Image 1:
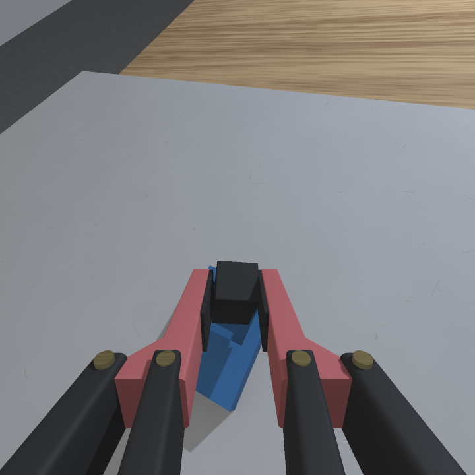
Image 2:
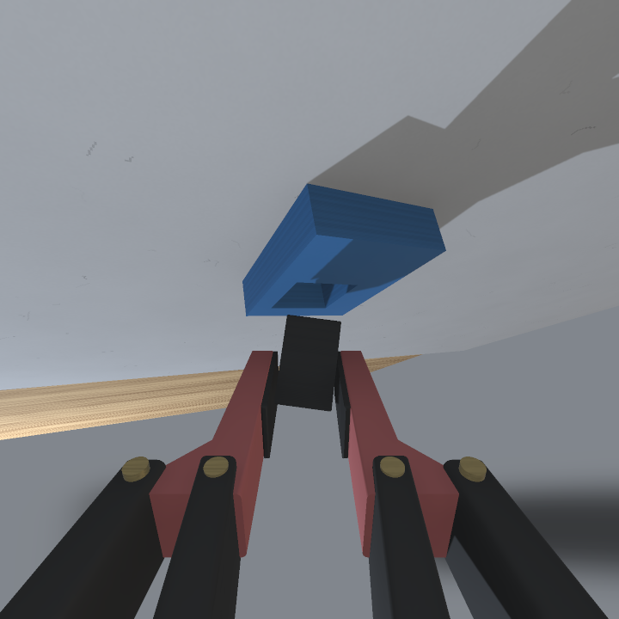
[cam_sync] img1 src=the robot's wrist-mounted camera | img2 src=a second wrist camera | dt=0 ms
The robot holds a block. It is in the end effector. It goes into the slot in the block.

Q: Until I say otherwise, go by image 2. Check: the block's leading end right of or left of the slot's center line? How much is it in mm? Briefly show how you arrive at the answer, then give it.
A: Tip at (313, 322), slot at (312, 297)
Gap along the axis ≈ 9.0 mm
Pushed straight in, it lands at (309, 299)
Its miss has a component of 3.3 px left
Scale that way ≈ 2.79 px/mm
Offset = 3.3 / 2.79 = 1.2 mm
Answer: left, 1.2 mm
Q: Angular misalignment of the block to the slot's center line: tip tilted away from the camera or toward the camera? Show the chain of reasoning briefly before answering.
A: If it were straight, the block would be seen about 75° from end-on
It's seen about 79° from end-on
Its back end leans 79 - 75 = 4° away from the camera, so its tip points toward the camera
Answer: toward
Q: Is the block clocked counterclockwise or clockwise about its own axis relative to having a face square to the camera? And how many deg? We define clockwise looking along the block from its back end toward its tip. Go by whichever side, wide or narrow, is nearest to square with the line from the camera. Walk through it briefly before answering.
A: Across its tip, its midline runs from (288, 319) to (339, 325)
Square to the camera, that would run from (288, 319) to (339, 326)
So it's rolled about 1° counterclockwise
Answer: counterclockwise, 1°
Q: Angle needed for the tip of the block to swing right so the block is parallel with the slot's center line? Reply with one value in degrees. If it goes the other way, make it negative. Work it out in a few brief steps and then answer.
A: Tip at (313, 322)
20 mm back along its center line: (306, 380)
If it were straight, that would be at (323, 379)
The difference has a component of 17.1 px left
At about 2.97 px/mm, that's 17.1 / 2.97 = 5.8 mm
Its back end leans asin(5.8 / 20) = 17° that way, so its tip points right
Answer: -17
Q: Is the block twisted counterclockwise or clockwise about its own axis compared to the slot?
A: counterclockwise
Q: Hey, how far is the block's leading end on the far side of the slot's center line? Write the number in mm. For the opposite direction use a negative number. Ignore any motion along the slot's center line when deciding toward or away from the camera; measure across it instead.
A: 1.6
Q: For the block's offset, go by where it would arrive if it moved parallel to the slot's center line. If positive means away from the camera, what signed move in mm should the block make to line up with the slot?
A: -1.6 mm
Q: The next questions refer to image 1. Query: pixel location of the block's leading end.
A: (230, 306)
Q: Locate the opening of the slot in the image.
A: (231, 314)
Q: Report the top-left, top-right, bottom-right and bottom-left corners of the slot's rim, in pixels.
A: (222, 287), (260, 303), (241, 345), (202, 325)
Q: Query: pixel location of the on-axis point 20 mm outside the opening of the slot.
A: (223, 302)
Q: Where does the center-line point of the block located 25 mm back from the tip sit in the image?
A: (236, 283)
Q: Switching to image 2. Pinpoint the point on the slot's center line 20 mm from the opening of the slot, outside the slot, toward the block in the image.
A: (322, 351)
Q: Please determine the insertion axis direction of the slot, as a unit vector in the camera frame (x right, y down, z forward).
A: [-0.16, -0.94, 0.30]
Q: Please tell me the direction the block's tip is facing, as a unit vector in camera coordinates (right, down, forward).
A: [0.13, -0.97, 0.22]
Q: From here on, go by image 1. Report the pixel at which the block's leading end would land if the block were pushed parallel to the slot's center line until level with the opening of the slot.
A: (233, 311)
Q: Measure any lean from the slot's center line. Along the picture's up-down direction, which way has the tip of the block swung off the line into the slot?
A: Downward
